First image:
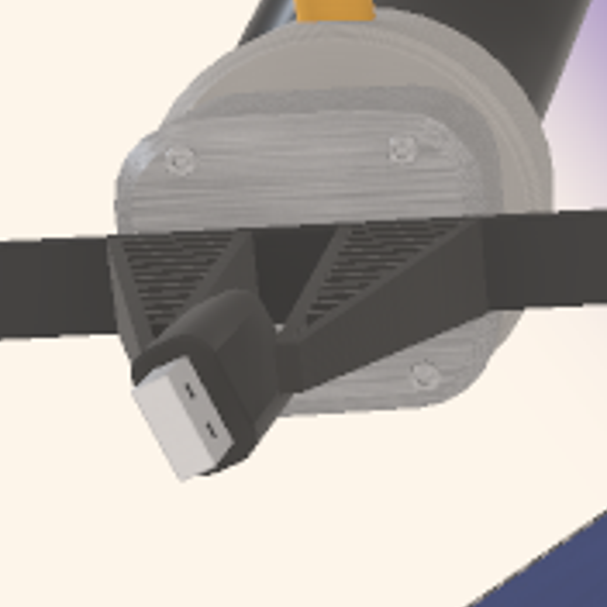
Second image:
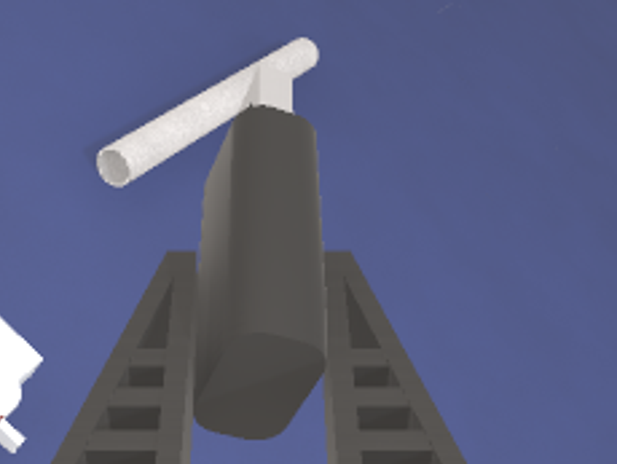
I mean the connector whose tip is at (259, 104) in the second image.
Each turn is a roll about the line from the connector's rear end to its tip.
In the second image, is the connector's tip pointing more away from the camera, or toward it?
Away
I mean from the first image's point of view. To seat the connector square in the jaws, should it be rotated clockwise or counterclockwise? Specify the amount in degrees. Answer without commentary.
Clockwise, 21°
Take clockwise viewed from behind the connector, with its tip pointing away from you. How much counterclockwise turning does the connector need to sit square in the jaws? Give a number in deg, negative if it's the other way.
21
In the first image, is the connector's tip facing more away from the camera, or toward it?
Toward
